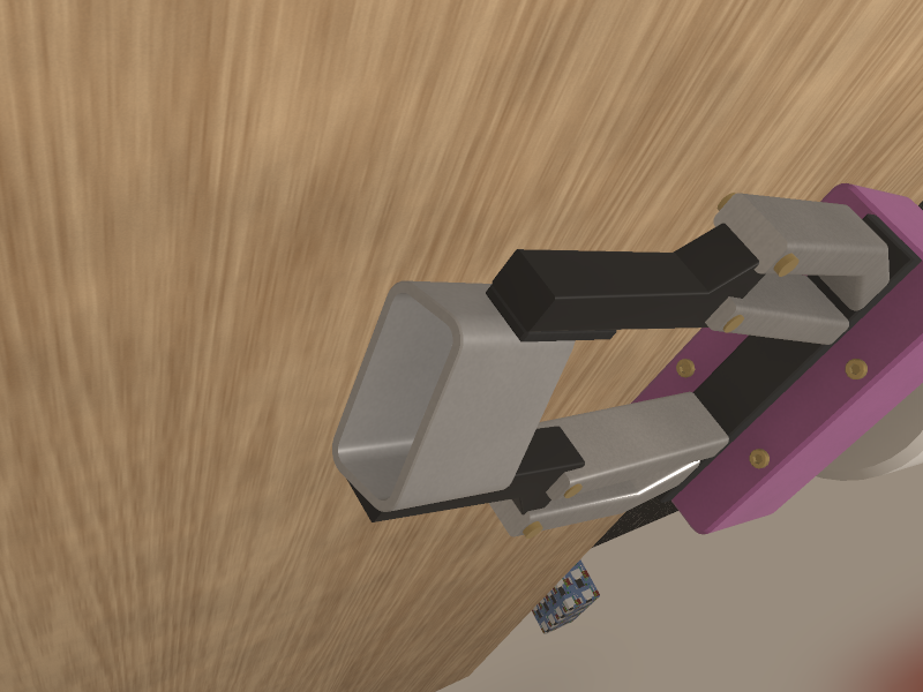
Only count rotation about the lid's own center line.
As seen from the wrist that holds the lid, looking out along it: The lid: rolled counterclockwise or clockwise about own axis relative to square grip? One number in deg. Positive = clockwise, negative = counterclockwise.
17

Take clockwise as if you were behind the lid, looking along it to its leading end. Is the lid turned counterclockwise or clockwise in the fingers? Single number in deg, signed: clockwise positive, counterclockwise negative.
17

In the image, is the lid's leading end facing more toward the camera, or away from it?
Toward

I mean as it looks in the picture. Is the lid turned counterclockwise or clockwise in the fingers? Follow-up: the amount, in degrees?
Counterclockwise, 17°
